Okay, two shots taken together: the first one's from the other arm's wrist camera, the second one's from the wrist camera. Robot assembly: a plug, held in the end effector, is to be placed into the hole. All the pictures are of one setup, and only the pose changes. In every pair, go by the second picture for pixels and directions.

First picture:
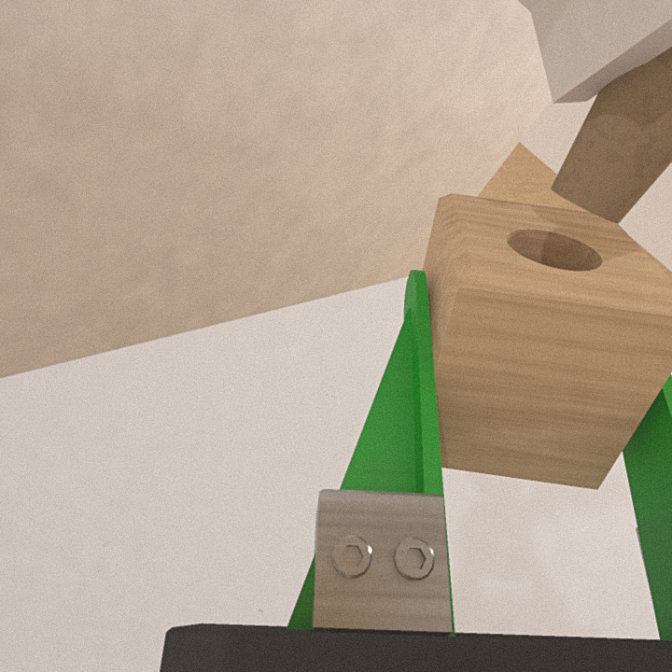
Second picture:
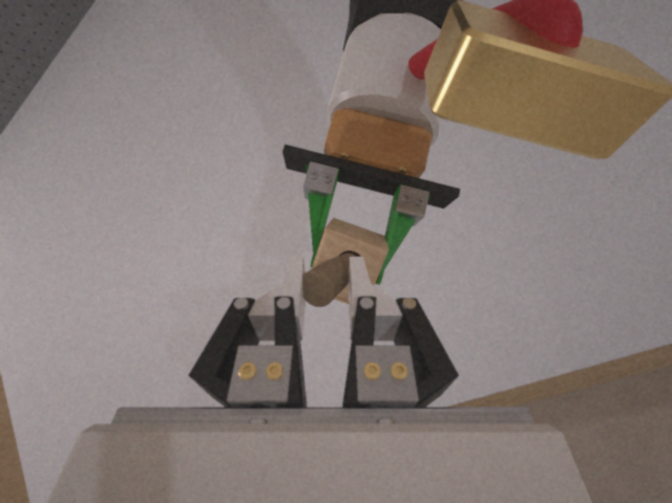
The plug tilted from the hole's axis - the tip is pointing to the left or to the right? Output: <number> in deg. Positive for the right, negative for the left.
16
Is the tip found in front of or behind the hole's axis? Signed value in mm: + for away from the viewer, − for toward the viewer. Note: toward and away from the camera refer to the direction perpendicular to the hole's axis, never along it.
-2.8
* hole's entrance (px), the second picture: [349, 264]
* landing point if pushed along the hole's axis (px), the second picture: [349, 259]
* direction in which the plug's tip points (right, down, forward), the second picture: [0.39, -0.22, 0.89]
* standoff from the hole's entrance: 8.4 mm

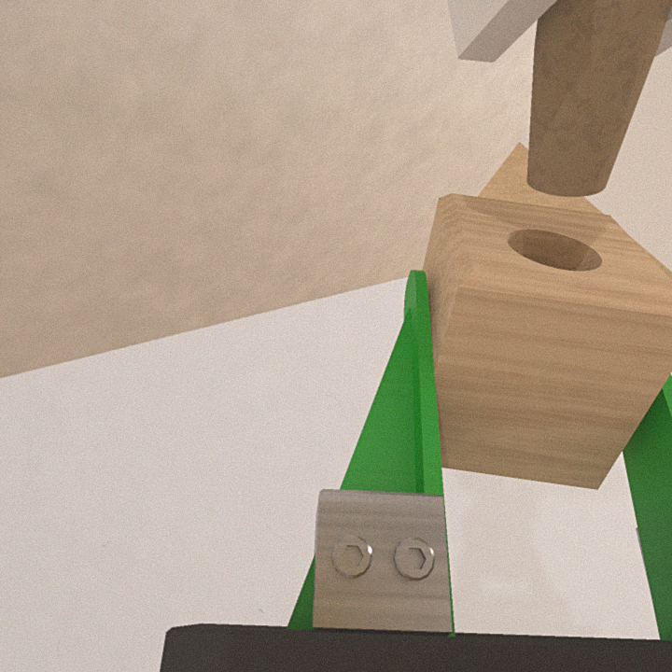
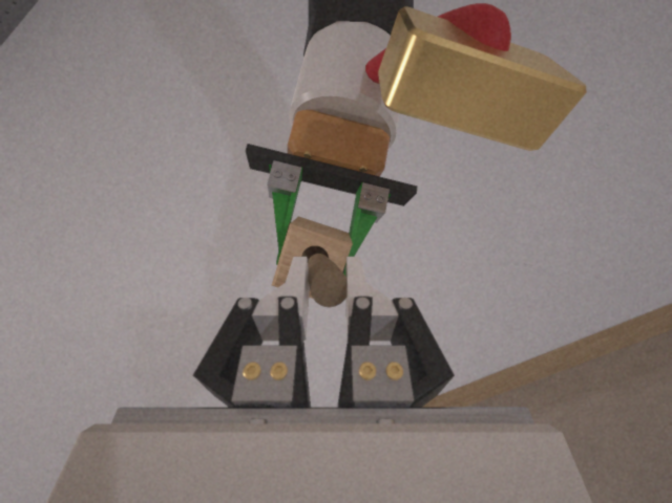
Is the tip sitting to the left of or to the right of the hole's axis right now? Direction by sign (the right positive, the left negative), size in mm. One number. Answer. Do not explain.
2.4
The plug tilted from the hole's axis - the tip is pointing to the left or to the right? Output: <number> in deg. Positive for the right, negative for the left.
-10
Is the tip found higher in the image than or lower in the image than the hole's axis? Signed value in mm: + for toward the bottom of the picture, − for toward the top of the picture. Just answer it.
-0.2
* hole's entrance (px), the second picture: [315, 259]
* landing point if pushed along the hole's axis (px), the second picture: [319, 258]
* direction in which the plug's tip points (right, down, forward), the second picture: [-0.18, -0.21, 0.96]
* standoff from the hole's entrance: 10.9 mm

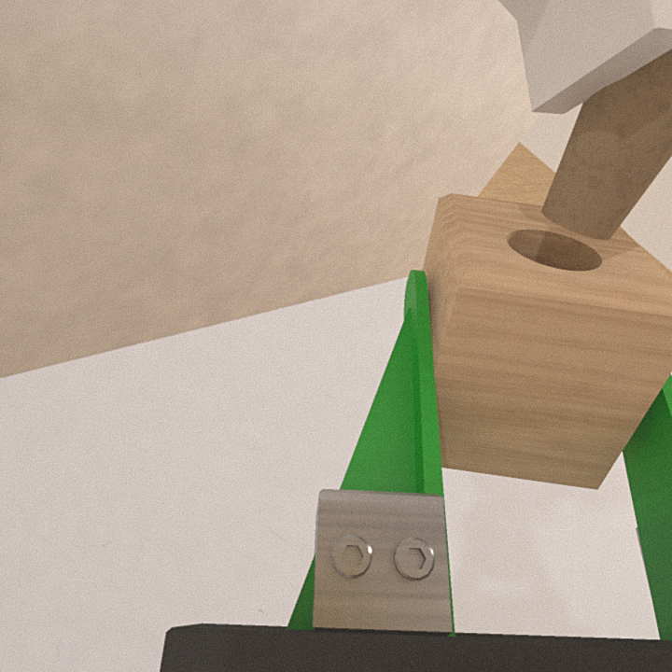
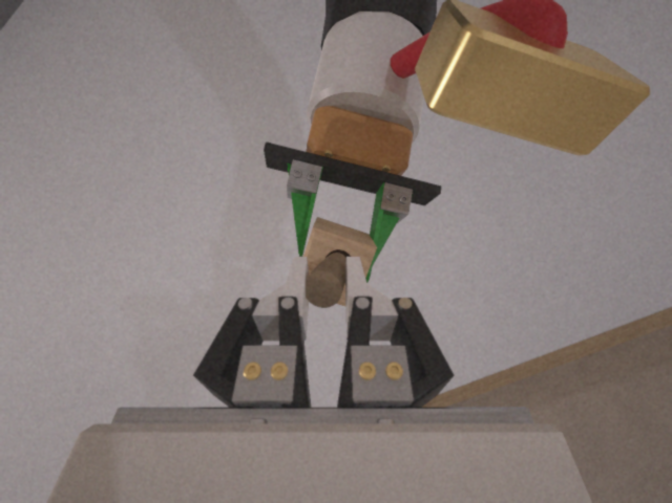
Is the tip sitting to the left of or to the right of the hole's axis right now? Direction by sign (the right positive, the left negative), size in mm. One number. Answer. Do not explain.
-0.8
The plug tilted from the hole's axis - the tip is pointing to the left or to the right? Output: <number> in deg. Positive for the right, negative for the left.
9
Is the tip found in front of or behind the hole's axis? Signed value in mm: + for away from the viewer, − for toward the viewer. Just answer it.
-1.7
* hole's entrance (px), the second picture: [338, 263]
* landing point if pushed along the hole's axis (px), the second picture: [336, 260]
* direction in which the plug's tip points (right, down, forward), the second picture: [0.16, -0.23, 0.96]
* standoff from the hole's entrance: 5.0 mm
